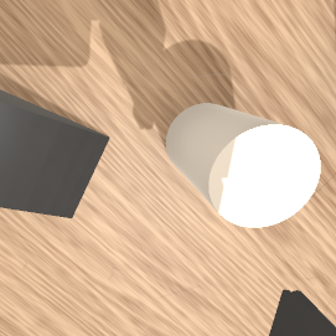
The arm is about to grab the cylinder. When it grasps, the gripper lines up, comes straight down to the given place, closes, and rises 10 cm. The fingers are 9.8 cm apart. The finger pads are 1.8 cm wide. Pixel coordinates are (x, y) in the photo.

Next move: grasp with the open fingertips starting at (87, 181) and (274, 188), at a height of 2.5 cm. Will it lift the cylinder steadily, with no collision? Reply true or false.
false
